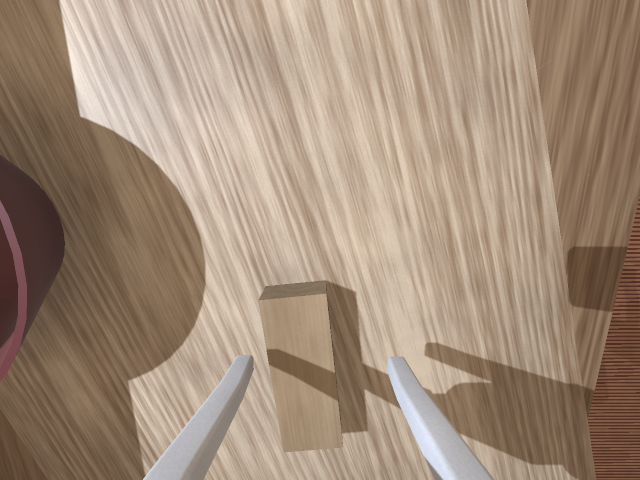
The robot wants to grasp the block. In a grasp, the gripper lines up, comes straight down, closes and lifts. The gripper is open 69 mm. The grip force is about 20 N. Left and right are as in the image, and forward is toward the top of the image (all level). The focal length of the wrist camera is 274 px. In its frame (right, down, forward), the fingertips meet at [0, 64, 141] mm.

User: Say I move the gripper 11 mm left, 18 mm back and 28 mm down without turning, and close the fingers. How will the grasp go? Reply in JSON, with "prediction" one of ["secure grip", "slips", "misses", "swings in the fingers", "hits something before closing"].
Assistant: {"prediction": "secure grip"}

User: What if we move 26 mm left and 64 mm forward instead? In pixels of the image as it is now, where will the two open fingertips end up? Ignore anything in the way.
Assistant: [191, 243] and [339, 244]

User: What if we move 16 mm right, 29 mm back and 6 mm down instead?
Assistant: [286, 402] and [409, 403]
